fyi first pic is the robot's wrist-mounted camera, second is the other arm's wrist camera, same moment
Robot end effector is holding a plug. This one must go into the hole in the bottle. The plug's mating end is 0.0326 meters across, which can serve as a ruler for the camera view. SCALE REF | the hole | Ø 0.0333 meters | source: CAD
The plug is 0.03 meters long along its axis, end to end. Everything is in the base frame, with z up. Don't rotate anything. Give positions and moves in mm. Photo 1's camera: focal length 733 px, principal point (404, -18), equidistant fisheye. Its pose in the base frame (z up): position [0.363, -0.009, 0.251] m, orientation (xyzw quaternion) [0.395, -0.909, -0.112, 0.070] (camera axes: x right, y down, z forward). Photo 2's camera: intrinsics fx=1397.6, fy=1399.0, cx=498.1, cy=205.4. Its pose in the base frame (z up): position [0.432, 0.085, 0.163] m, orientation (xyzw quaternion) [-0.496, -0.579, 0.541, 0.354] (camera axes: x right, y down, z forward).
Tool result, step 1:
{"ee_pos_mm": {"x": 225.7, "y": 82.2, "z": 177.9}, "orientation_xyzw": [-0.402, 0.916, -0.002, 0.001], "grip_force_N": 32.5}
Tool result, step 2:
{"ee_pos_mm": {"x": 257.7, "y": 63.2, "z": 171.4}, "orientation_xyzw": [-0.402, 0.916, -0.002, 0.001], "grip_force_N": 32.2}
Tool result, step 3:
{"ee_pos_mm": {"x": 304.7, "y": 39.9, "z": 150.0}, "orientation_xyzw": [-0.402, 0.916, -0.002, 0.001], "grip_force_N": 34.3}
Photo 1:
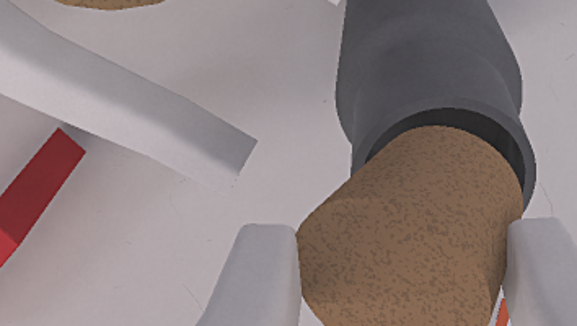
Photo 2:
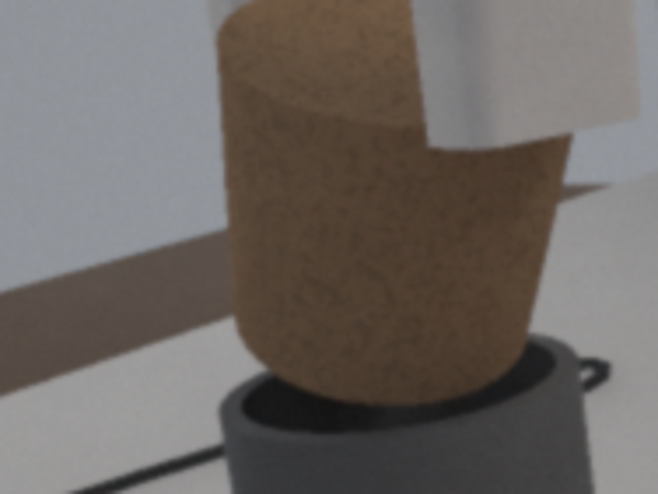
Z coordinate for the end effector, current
150.0 mm

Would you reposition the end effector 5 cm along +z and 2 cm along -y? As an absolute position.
{"x": 304.7, "y": 19.9, "z": 200.0}

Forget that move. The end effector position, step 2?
{"x": 257.7, "y": 63.2, "z": 171.4}
